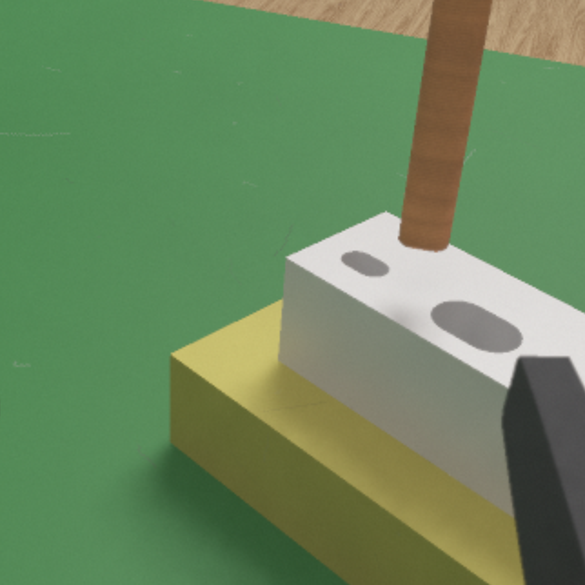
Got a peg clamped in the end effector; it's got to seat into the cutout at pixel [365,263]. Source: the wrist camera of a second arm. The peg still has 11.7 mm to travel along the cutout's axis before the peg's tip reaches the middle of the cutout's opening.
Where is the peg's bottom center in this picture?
(422, 244)
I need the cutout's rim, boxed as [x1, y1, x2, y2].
[340, 251, 389, 277]
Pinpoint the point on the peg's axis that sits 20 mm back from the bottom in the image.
(438, 151)
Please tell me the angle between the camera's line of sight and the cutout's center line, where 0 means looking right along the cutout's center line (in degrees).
58.8
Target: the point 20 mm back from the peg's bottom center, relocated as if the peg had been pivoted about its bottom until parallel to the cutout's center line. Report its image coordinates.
(438, 151)
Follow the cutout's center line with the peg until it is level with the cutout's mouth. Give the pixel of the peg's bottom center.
(414, 293)
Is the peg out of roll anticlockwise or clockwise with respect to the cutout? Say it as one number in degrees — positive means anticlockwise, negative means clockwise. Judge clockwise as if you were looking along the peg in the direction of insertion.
33.4
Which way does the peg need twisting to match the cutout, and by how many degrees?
Clockwise, 33.4°
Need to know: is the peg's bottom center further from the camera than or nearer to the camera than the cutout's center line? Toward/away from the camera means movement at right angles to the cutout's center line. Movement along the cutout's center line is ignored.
Nearer
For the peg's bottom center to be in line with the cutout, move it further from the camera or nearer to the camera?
Further
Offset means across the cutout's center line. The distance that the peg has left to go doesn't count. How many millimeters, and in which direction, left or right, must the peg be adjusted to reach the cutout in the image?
11.0 mm, left
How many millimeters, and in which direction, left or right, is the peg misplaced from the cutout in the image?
11.0 mm, right
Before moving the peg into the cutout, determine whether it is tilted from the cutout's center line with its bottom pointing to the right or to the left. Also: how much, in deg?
0.0°
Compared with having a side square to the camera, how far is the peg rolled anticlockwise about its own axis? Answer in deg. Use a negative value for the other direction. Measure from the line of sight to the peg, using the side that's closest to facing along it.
-1.2
